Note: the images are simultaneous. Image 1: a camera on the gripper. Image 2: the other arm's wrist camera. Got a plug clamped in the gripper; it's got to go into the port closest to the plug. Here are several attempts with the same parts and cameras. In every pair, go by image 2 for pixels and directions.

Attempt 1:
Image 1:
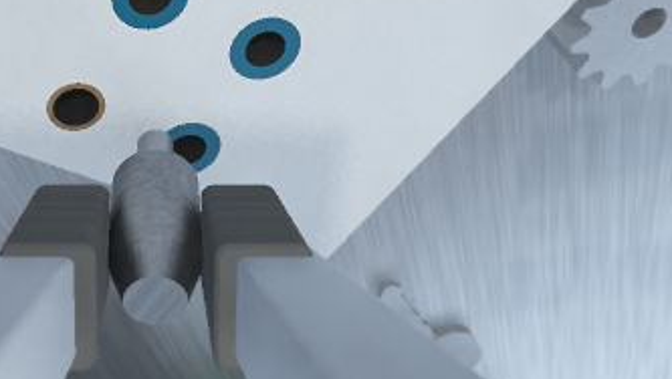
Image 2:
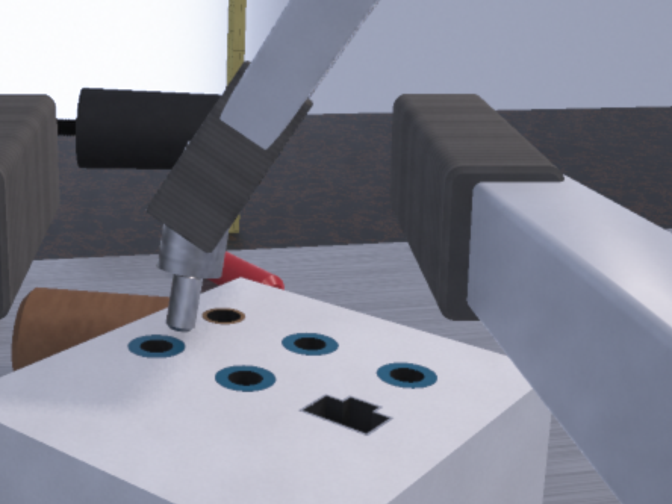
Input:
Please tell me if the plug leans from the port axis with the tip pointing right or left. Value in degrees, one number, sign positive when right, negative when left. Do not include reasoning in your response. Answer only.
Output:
-8
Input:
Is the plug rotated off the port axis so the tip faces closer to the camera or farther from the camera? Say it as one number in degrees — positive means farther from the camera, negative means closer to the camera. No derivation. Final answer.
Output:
-10
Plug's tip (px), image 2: [179, 329]
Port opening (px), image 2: [156, 346]
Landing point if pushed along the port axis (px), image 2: [179, 336]
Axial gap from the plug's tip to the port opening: 1 mm

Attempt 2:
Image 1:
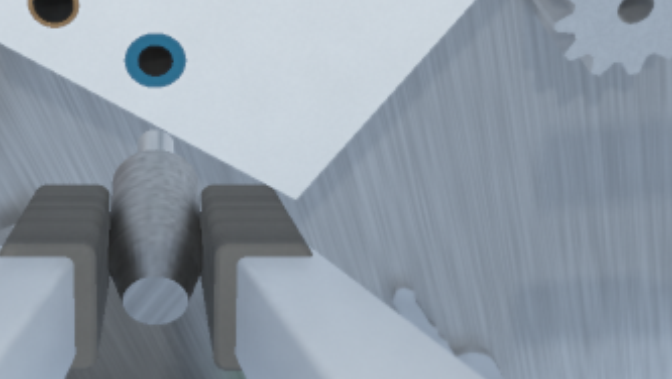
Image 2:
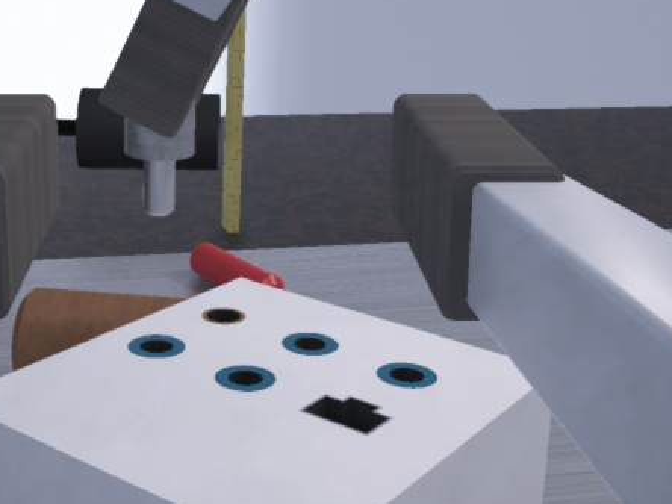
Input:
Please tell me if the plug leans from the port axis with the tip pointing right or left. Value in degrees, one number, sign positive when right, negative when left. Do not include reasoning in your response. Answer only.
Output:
0
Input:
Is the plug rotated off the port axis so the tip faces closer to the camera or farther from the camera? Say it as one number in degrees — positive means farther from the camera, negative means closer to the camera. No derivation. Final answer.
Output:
0
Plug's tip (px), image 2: [158, 213]
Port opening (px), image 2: [156, 346]
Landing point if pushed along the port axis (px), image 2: [156, 346]
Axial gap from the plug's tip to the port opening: 25 mm
